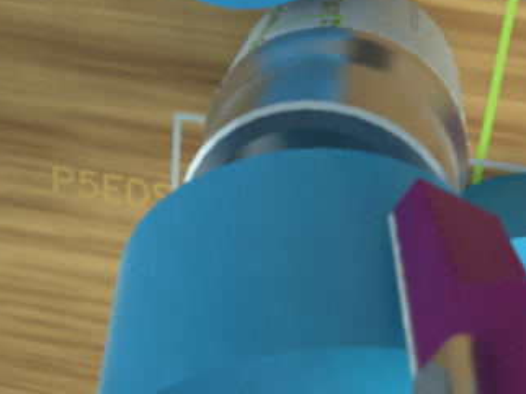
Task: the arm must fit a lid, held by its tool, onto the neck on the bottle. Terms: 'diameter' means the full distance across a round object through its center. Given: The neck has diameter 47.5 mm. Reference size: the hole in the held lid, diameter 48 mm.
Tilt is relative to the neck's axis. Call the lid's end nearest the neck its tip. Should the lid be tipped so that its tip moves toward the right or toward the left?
Its tip should move toward the right.
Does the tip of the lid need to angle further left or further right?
Further right
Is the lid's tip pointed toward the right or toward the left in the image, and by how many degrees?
Toward the left, 14.0°
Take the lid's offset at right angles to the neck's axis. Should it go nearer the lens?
No
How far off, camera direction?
5.1 mm too close to the camera.
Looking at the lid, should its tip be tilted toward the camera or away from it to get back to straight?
away
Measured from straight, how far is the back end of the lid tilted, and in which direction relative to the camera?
13.3°, away from the camera
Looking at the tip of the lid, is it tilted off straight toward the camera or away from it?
Toward
